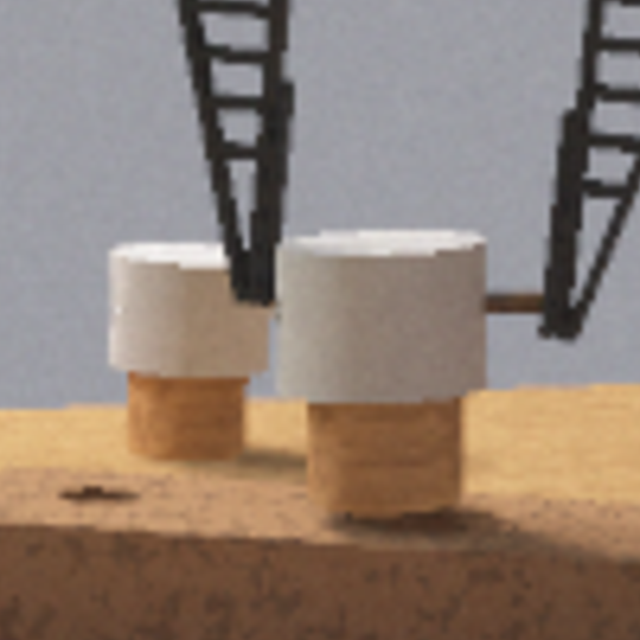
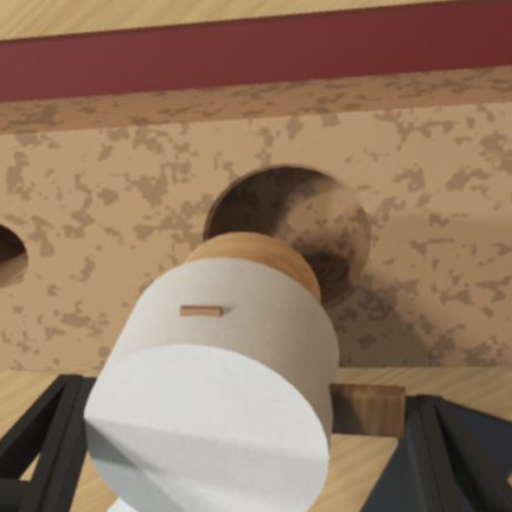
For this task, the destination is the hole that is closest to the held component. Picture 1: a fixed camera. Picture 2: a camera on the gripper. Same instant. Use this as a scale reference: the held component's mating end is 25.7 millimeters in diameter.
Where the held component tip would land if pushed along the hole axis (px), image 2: [249, 283]

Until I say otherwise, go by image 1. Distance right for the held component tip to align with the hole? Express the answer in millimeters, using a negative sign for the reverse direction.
7.6

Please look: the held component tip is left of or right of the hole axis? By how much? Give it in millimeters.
Left, 7.6 mm
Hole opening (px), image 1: [432, 516]
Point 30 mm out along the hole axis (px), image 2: [282, 337]
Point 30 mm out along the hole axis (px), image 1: [442, 336]

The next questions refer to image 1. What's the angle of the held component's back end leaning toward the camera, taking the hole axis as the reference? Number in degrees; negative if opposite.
0
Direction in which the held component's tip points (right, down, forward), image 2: [0.23, -0.50, 0.84]
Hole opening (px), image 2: [288, 244]
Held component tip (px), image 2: [248, 293]
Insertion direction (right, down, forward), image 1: [-0.04, 0.97, 0.22]
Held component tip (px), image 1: [386, 500]
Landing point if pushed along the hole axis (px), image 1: [385, 522]
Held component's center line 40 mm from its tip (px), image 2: [205, 437]

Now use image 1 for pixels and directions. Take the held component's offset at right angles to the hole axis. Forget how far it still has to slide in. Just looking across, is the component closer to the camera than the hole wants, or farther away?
closer

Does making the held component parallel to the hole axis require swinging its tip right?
No

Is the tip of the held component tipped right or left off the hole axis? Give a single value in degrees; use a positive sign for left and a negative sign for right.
-5
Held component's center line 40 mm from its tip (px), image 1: [380, 257]
